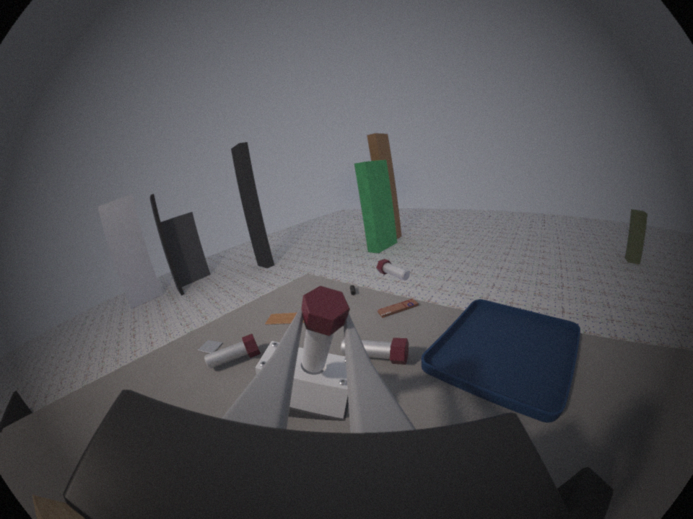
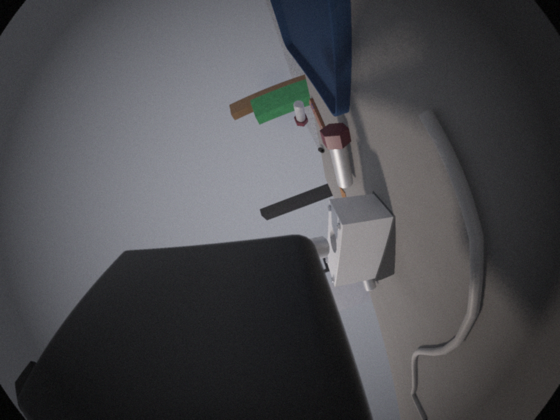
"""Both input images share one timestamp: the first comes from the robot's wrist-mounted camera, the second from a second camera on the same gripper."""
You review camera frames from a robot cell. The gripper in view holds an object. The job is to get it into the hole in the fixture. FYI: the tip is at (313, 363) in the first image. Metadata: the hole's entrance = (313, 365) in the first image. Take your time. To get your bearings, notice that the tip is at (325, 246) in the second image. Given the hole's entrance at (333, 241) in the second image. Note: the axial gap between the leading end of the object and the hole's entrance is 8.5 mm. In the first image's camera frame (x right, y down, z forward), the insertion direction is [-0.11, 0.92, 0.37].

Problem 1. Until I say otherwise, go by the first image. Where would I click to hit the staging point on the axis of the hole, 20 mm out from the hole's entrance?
(314, 348)
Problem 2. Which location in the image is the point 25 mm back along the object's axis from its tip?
(316, 346)
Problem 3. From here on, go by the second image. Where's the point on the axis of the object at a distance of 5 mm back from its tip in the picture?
(320, 247)
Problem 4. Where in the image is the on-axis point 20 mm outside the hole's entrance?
(311, 244)
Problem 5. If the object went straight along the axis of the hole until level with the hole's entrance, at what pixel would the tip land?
(335, 244)
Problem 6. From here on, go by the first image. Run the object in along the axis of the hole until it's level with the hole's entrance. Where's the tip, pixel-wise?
(312, 370)
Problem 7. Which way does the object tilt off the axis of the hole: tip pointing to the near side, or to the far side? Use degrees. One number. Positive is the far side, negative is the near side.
14
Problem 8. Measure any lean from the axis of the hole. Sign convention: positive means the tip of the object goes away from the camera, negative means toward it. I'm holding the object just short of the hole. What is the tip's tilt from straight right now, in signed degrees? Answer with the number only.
14
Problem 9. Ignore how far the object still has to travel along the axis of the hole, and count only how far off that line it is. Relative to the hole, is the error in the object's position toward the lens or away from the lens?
Toward the lens
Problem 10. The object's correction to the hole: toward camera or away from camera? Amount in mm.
Away from camera, 6.1 mm.
